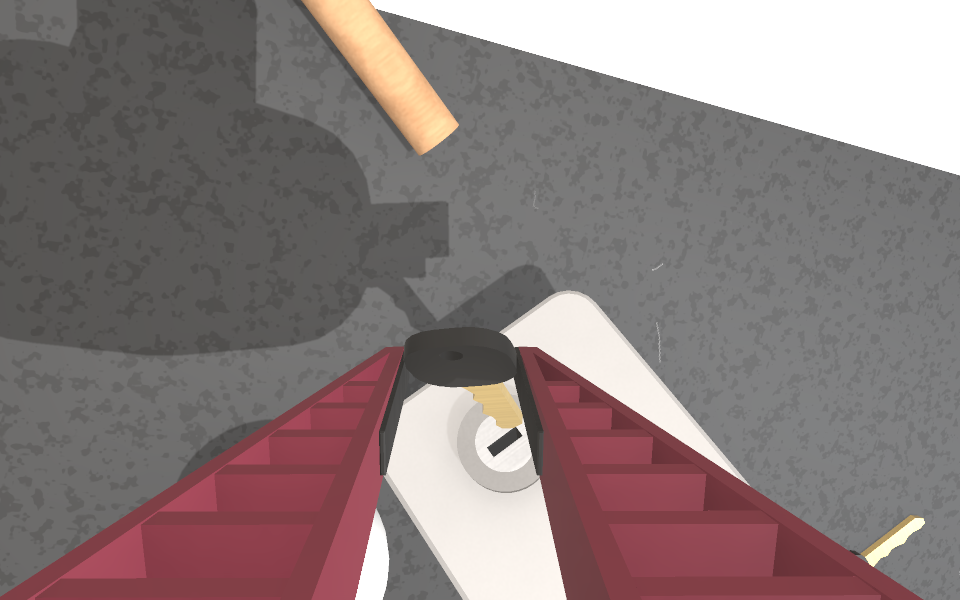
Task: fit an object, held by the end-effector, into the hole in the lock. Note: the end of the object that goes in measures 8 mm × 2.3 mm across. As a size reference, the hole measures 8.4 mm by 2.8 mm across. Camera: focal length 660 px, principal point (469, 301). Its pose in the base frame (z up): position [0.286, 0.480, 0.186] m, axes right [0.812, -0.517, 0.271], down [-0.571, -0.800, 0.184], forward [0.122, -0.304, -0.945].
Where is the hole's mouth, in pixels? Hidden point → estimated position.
(504, 441)
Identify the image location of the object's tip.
(507, 423)
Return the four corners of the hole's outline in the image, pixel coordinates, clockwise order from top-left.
(486, 447), (515, 426), (522, 435), (493, 457)
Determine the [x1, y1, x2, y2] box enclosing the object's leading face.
[502, 418, 513, 428]
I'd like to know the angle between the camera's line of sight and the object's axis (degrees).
21°
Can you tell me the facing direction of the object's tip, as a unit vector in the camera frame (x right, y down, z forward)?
[0.26, 0.45, 0.85]
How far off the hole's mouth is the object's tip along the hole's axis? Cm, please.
Hard to tell when looking along the axis: roughly 0.00 to 1.10 cm. A look from the side would help.
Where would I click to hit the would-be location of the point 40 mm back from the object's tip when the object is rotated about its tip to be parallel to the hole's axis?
(500, 388)
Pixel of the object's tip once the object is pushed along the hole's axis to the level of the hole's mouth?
(508, 427)
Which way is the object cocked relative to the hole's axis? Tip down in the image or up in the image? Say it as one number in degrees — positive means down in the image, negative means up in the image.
8
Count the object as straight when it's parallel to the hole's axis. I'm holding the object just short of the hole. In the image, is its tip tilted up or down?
Down
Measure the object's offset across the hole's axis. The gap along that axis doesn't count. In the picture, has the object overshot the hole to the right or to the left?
It has overshot to the right.
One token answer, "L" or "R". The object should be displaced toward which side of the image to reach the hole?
L
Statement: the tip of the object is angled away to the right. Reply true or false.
true
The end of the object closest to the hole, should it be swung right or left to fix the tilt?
It should be swung left.
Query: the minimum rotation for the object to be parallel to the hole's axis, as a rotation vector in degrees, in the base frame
[13, 3, -2]
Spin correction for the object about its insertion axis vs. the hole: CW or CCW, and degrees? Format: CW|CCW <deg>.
CCW 35
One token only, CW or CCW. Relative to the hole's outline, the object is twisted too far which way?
CW
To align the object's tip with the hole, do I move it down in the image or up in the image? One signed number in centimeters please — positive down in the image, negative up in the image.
0.32
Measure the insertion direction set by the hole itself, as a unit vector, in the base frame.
[0.00, -0.59, -0.81]
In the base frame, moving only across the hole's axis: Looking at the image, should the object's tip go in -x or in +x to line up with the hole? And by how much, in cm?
-x, 0.27 cm
